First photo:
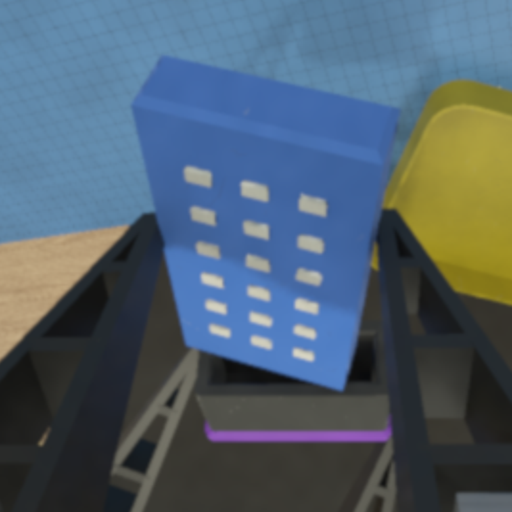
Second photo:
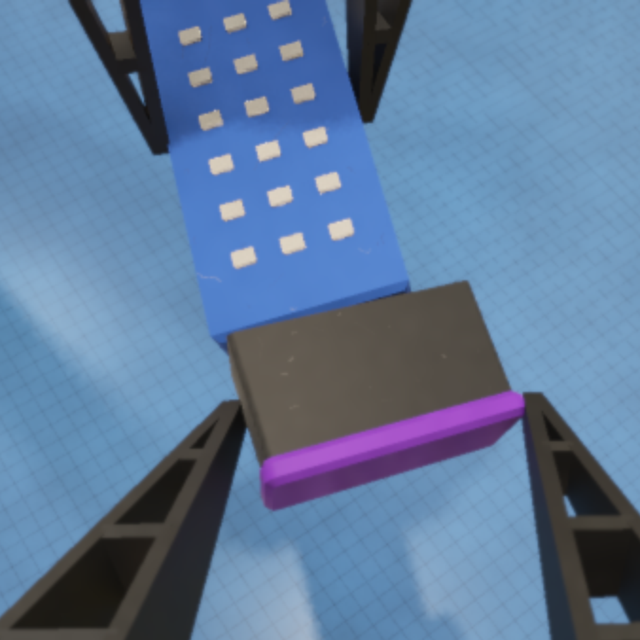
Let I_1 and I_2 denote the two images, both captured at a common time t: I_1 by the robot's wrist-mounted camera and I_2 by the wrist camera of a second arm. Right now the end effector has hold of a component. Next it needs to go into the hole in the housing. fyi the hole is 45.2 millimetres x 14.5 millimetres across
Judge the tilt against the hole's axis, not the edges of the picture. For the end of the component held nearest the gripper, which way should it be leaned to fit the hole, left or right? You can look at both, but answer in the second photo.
left
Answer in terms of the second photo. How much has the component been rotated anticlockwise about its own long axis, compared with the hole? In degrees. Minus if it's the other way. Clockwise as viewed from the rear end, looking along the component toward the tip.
-16
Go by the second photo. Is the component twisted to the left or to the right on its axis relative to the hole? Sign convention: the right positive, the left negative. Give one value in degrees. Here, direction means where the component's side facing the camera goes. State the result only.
-16
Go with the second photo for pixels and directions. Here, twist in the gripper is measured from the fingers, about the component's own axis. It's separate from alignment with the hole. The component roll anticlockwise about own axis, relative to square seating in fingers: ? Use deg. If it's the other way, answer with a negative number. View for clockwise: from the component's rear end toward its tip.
-16
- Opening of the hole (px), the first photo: (293, 357)
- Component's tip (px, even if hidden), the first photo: (270, 348)
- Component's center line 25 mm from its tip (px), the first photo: (269, 302)
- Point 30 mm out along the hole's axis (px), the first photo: (287, 303)
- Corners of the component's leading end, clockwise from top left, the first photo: (207, 312), (348, 352), (338, 386), (193, 344)
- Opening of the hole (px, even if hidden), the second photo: (348, 329)
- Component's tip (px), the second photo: (317, 326)
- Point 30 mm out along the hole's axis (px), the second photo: (307, 213)
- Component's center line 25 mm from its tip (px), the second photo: (292, 228)
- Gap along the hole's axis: 2.9 mm
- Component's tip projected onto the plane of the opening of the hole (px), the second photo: (321, 337)
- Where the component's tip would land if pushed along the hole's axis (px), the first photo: (271, 353)
